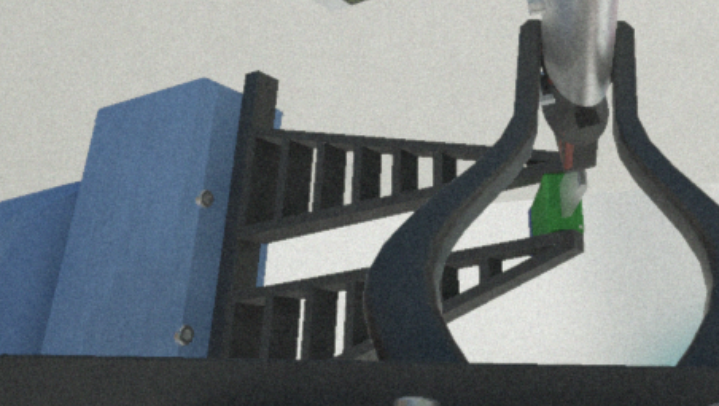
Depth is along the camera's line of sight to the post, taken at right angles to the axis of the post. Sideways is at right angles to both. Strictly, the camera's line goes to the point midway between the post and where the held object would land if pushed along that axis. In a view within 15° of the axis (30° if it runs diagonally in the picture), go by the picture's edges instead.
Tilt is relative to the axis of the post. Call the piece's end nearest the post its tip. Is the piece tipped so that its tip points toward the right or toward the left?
Its tip points toward the right.

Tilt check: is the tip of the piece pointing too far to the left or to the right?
right

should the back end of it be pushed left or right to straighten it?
right

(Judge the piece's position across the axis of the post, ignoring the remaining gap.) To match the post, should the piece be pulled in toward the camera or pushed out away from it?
Pulled in

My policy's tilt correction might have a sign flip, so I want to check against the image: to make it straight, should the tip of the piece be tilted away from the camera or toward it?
The tip should be tilted away from the camera.

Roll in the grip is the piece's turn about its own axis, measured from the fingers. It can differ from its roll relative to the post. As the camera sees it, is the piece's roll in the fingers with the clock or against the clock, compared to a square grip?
against the clock

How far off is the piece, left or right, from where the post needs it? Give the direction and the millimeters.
3.9 mm left

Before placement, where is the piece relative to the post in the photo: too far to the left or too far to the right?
It's too far to the left.

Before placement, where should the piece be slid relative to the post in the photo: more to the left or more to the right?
It should be slid more to the right.

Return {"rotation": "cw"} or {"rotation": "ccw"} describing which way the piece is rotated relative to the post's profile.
{"rotation": "ccw"}

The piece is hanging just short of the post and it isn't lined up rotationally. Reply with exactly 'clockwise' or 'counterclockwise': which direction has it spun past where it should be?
counterclockwise

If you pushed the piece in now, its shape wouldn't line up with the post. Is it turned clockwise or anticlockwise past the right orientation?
It's turned anticlockwise past it.
